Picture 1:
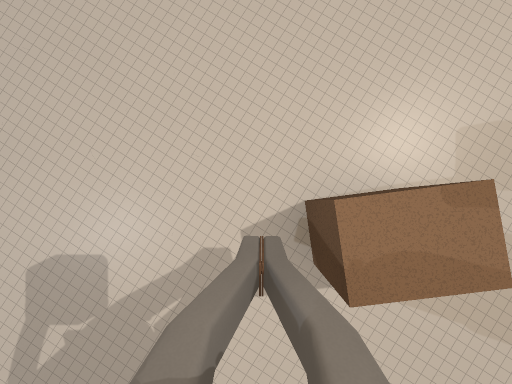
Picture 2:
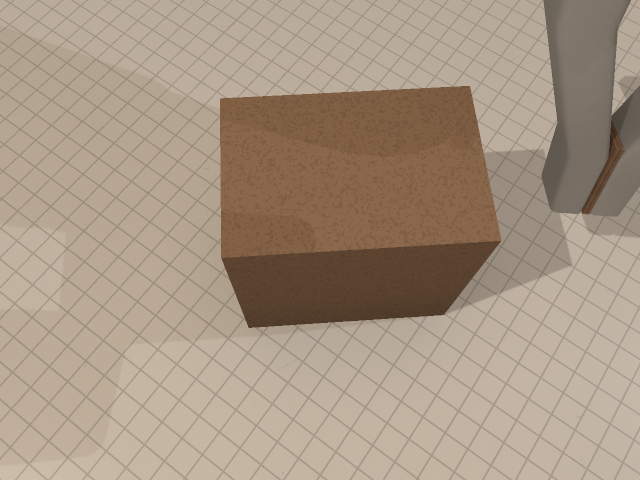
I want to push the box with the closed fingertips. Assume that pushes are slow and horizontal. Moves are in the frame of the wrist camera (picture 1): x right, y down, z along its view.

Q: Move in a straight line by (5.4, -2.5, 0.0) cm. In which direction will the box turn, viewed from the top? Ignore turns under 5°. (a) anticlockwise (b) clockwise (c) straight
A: b

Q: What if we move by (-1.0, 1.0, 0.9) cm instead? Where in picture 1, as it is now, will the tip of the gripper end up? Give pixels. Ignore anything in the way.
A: (244, 263)

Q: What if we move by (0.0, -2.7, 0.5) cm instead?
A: (261, 201)

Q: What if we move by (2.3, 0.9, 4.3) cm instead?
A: (291, 248)

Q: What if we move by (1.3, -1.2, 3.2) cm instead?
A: (278, 221)

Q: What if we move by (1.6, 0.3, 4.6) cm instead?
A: (281, 238)

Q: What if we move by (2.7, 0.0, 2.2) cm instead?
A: (301, 241)
